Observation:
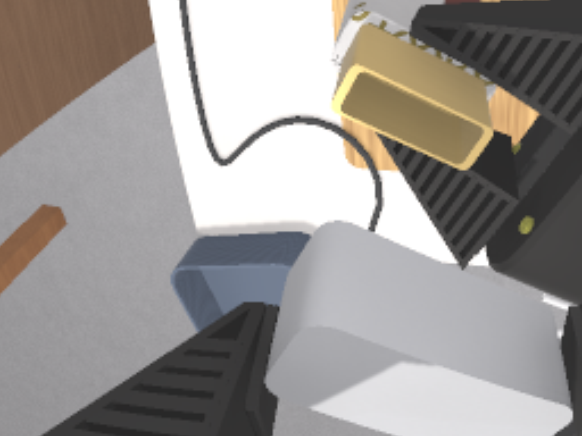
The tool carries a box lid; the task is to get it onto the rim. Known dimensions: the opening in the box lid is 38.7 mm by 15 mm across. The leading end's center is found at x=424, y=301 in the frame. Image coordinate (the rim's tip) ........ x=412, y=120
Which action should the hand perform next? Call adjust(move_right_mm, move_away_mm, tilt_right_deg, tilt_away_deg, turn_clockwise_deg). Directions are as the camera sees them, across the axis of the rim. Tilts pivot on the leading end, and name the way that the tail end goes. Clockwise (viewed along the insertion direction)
adjust(-2.8, 3.3, 0, 0, -2)
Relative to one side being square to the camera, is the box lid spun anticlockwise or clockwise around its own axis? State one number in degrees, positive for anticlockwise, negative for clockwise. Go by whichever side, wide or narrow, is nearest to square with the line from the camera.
-31
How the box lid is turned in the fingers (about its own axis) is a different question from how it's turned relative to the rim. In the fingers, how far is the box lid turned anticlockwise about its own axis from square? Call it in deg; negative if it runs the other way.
-30
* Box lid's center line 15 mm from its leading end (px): x=424, y=379
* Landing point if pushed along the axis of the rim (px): x=425, y=108
